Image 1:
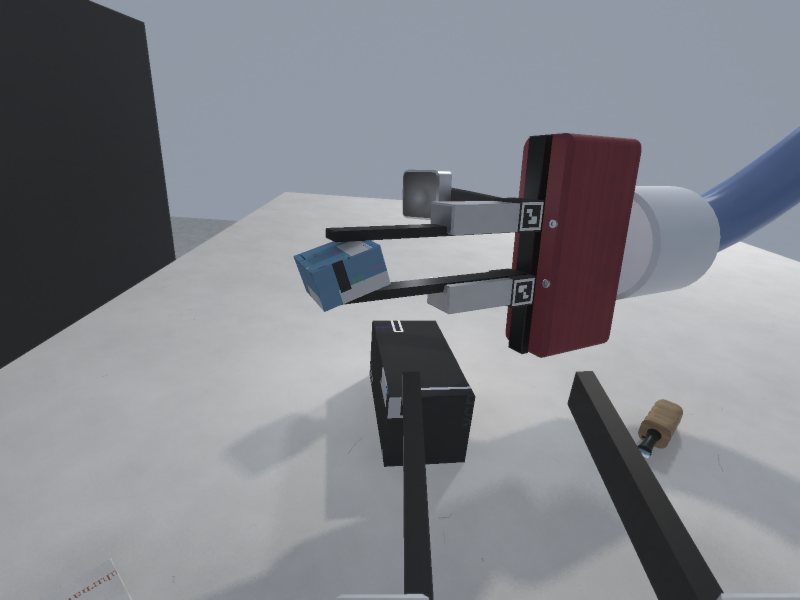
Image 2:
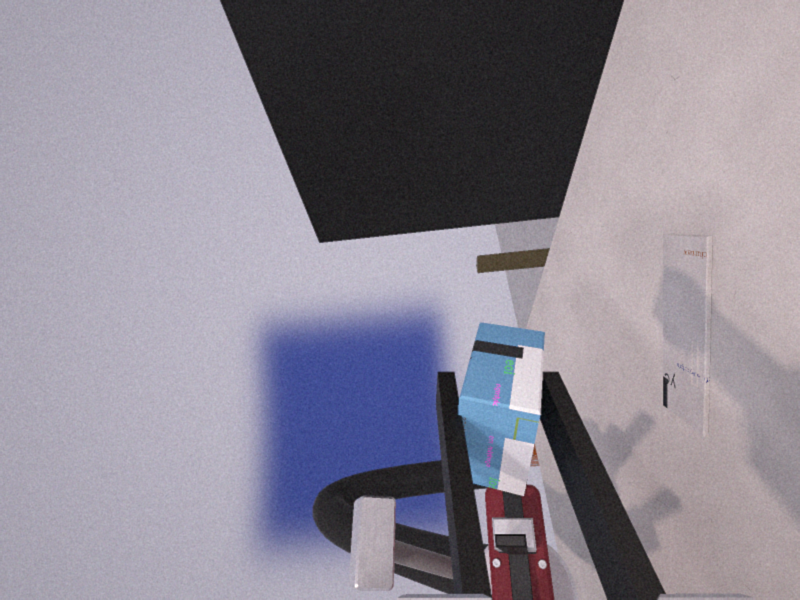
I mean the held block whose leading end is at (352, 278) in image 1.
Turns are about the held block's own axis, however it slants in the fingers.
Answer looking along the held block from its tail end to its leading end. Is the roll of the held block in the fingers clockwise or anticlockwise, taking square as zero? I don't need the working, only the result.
Clockwise
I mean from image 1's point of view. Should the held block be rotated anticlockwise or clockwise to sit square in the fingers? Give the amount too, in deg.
Clockwise, 17.5°
